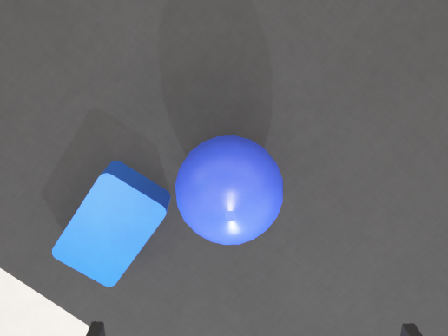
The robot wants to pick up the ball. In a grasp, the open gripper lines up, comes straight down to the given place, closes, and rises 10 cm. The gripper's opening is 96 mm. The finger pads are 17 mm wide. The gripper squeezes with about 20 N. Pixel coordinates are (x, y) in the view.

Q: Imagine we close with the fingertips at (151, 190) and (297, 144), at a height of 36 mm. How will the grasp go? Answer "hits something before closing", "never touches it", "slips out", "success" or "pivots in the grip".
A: success
